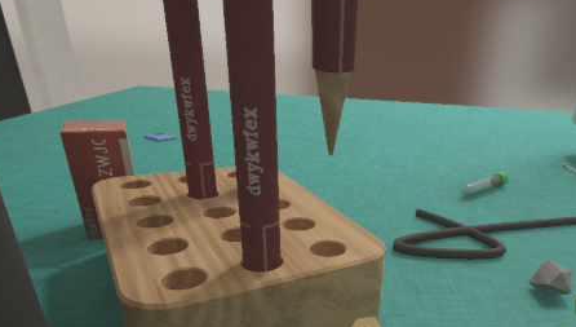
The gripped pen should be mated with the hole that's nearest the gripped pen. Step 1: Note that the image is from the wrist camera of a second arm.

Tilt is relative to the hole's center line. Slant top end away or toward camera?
away
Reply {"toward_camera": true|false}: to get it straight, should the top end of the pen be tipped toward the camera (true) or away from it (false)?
{"toward_camera": false}
